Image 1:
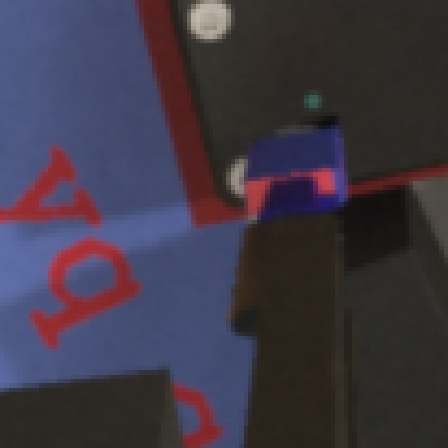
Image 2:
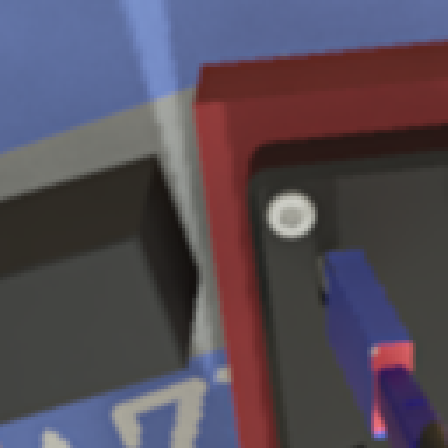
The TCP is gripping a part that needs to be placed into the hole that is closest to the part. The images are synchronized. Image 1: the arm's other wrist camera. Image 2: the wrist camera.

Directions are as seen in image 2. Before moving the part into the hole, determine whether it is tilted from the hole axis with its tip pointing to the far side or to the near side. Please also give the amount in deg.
2° to the near side
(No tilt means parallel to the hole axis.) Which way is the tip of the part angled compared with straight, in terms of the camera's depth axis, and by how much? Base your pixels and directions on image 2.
Toward the camera, 2°
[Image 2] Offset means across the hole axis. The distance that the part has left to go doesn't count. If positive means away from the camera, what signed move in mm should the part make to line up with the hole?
+3 mm
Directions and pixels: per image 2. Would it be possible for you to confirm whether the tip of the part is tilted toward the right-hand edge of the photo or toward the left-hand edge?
It is tilted toward the left-hand edge.
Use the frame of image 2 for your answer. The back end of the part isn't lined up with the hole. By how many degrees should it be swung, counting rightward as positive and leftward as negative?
-10°
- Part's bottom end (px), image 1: (296, 137)
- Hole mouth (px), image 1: (320, 130)
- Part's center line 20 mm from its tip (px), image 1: (295, 166)
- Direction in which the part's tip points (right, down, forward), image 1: [0.00, 0.00, 1.00]
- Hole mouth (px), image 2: (333, 289)
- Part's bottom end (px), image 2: (330, 266)
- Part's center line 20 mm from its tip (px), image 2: (363, 331)
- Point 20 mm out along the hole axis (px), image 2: (335, 354)
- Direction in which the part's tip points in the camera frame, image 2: [-0.28, -0.32, 0.90]
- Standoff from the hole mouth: 0.0 cm
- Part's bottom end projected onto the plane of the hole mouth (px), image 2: (330, 265)
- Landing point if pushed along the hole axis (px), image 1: (297, 135)
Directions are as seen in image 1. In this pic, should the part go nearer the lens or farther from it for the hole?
Nearer
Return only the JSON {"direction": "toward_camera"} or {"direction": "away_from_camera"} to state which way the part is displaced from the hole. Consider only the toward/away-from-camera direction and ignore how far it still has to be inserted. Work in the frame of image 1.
{"direction": "away_from_camera"}
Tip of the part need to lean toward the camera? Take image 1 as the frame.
Yes
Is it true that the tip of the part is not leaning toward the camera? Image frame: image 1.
Yes
